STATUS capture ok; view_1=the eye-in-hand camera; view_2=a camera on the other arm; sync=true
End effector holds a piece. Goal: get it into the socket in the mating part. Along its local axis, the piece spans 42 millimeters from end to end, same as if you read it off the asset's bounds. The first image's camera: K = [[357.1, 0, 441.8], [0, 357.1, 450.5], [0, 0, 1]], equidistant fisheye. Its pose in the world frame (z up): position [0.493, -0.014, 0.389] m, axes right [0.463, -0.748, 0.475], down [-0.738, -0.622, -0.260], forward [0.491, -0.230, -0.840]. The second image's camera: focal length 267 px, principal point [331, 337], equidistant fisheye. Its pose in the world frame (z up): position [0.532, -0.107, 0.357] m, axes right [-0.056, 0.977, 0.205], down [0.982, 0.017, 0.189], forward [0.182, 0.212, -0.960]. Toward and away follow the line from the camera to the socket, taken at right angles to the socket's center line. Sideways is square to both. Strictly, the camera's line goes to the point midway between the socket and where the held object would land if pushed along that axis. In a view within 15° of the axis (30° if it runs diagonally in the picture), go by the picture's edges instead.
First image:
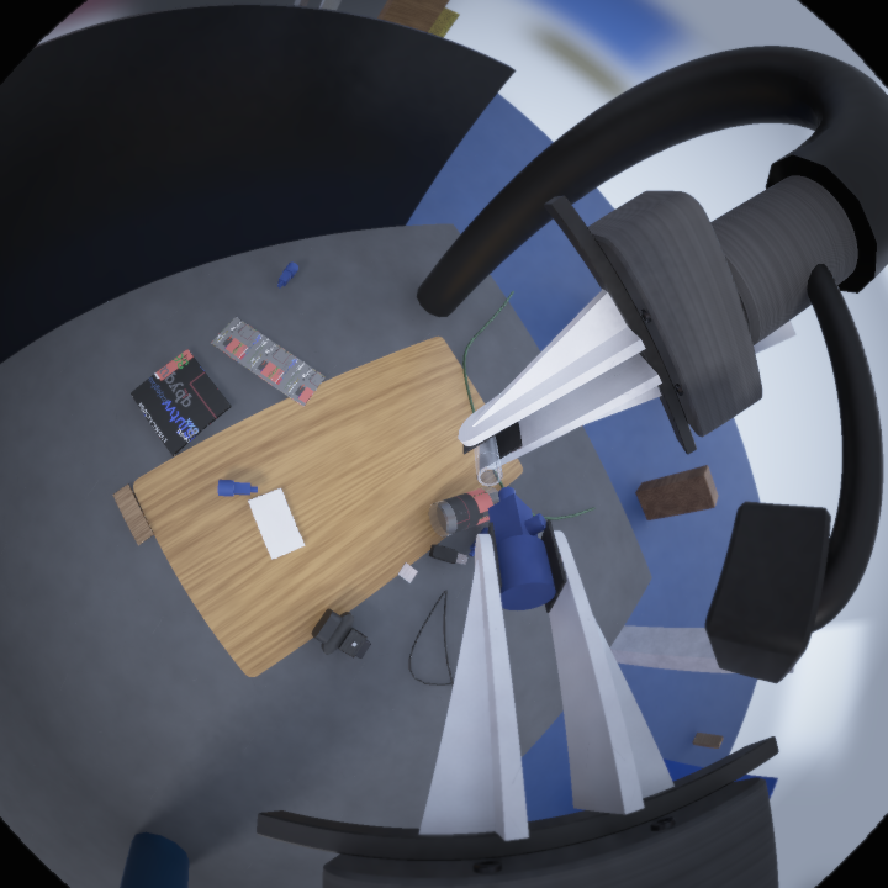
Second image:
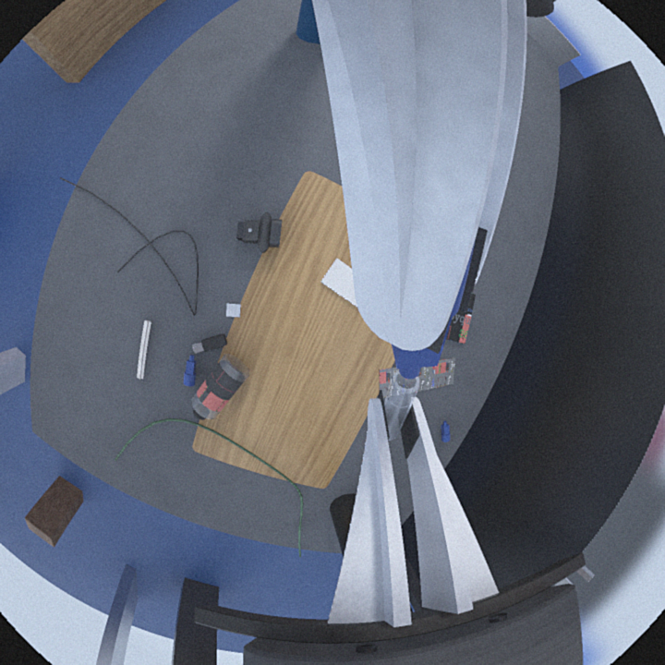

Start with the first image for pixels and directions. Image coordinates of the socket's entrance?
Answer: [489, 477]

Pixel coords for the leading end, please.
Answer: [506, 492]

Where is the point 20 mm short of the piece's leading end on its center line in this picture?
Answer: [515, 537]

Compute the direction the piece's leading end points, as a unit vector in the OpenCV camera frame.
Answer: [-0.02, -0.62, 0.78]

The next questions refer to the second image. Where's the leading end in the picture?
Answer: [409, 371]

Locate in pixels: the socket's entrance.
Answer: [406, 380]

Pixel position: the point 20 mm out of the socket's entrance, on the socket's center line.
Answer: [420, 336]

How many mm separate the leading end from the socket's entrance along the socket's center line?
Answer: 10 mm

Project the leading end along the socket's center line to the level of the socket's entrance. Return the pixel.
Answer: [402, 391]

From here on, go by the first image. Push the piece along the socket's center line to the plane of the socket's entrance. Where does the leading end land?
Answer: [503, 474]

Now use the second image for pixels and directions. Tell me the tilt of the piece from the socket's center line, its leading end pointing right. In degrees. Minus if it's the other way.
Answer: 4

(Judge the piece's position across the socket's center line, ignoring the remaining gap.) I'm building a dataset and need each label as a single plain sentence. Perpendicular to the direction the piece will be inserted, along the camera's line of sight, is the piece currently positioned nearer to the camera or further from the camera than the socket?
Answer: It is positioned nearer to the camera.
